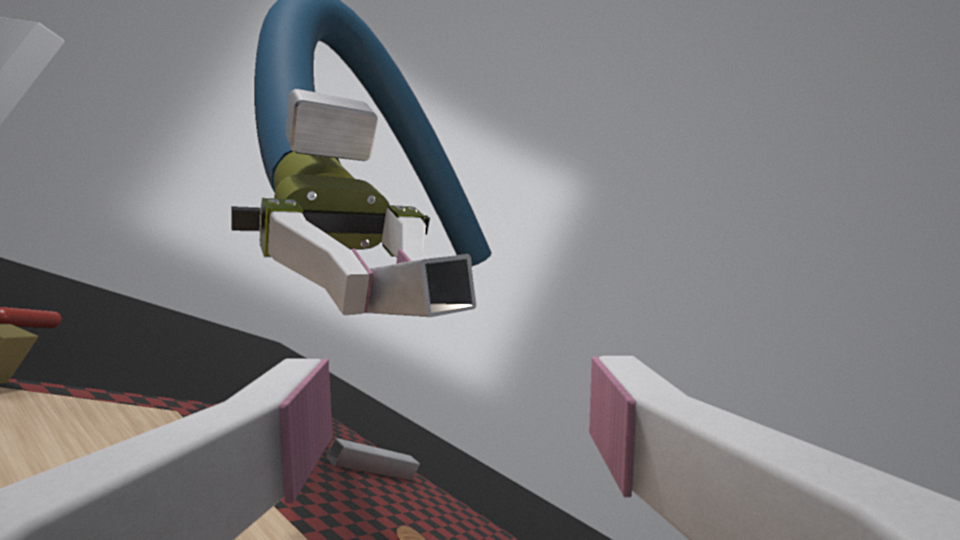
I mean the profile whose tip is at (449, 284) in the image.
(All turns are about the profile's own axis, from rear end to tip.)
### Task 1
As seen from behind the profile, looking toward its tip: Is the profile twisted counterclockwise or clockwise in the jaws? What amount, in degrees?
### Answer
5 deg clockwise

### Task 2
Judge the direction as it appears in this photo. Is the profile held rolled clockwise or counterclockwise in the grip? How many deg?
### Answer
5 deg counterclockwise
